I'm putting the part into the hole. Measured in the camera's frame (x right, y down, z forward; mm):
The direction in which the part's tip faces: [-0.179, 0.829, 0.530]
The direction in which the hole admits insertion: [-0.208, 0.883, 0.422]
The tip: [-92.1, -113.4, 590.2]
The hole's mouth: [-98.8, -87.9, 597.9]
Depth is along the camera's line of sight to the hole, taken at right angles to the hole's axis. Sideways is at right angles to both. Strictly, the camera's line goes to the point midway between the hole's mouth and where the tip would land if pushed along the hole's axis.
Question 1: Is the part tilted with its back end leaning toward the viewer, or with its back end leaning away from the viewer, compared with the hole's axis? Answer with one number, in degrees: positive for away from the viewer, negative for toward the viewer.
-7

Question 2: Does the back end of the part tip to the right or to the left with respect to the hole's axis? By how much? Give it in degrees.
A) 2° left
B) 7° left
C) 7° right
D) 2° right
A

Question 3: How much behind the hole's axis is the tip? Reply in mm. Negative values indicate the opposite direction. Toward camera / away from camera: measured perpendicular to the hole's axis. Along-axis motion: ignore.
+3.9

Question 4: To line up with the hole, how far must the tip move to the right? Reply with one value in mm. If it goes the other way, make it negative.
-1.5
